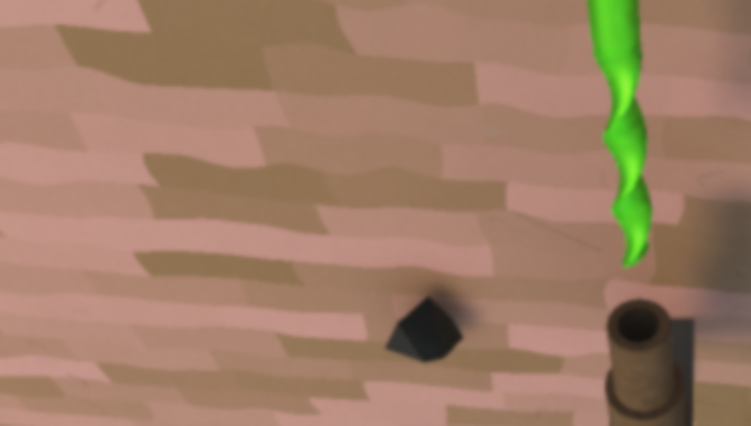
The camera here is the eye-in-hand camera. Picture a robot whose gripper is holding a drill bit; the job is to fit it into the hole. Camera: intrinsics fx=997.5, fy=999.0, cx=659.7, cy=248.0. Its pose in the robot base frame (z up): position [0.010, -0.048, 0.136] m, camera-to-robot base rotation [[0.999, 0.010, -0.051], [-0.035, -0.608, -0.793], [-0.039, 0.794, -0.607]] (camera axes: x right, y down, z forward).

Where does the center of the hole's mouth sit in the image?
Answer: (638, 324)
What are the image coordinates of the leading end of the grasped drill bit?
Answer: (635, 254)
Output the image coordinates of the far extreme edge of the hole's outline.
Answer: (636, 307)
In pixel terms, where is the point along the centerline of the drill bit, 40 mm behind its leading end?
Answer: (619, 79)
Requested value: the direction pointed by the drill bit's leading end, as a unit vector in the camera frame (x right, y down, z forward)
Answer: [0.03, 0.61, 0.79]
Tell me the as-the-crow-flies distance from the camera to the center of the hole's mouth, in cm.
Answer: 18.7 cm
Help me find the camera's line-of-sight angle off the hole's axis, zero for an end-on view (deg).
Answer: 33.3 degrees
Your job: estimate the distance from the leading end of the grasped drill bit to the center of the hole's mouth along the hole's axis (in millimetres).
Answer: 21.8 mm
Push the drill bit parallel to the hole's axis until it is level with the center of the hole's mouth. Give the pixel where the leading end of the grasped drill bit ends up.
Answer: (641, 324)
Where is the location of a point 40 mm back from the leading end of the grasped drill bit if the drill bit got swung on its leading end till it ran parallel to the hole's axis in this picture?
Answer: (619, 79)
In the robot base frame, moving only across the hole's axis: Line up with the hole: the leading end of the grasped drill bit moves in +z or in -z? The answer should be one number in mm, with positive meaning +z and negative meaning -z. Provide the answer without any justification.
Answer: 0.0
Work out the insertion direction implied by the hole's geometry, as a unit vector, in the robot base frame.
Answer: [0.00, -1.00, 0.00]
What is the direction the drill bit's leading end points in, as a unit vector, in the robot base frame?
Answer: [0.00, -1.00, 0.00]
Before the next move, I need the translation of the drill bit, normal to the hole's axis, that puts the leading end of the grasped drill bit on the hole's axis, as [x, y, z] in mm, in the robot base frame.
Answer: [-0.6, 0.0, 0.0]
